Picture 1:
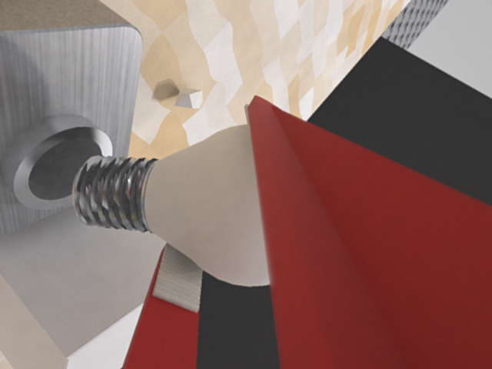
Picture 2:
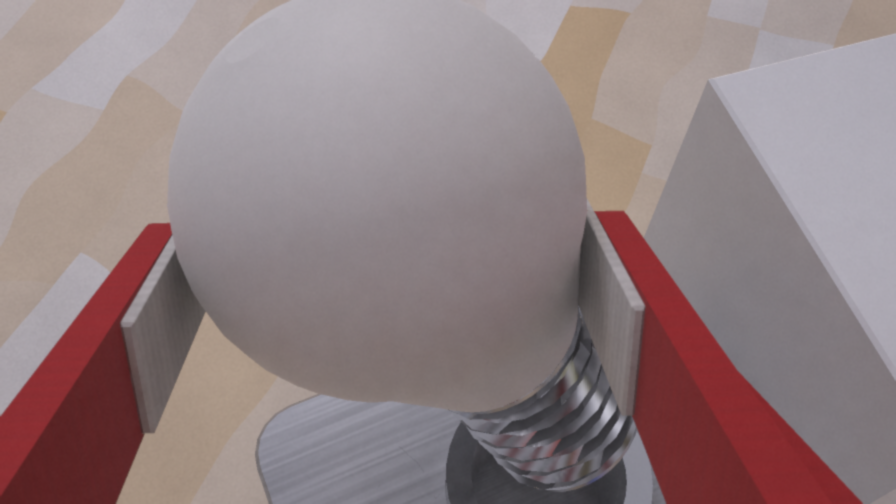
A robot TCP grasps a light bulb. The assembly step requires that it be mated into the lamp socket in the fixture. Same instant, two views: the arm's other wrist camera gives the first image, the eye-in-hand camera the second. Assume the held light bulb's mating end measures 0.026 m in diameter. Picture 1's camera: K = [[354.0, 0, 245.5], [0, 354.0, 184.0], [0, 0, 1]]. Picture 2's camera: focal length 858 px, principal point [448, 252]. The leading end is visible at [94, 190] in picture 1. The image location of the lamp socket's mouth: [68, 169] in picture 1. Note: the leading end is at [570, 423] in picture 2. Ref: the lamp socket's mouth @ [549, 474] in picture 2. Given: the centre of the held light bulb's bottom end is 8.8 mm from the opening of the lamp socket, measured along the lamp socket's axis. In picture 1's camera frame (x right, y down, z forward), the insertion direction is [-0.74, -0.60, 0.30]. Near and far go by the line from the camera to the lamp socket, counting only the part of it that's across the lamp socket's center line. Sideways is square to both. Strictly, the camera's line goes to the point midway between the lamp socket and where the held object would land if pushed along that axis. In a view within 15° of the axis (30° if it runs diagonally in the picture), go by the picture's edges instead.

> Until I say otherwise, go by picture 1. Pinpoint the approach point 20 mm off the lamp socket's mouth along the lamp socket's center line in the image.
[103, 205]
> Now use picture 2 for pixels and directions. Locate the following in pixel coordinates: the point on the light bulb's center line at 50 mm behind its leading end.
[410, 231]
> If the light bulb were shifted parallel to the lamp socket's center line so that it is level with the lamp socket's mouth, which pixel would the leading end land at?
[562, 441]
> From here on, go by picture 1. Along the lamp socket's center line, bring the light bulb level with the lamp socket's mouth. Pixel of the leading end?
[79, 175]
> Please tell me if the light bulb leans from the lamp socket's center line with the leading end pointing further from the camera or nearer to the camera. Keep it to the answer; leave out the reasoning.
Further
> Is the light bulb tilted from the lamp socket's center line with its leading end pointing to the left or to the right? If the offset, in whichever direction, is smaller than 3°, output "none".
Left
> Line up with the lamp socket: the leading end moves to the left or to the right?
Left
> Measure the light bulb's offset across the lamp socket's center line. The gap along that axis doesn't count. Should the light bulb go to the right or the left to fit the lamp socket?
It should go to the left.
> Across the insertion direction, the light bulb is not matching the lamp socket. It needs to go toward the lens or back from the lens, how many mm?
Toward the lens, 6 mm.
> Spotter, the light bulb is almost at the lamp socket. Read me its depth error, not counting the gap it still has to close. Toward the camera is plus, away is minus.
-6 mm
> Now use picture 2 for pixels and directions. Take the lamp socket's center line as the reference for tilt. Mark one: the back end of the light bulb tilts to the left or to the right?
left
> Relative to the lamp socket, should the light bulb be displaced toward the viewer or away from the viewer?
Toward the viewer
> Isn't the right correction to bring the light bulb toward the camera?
Yes
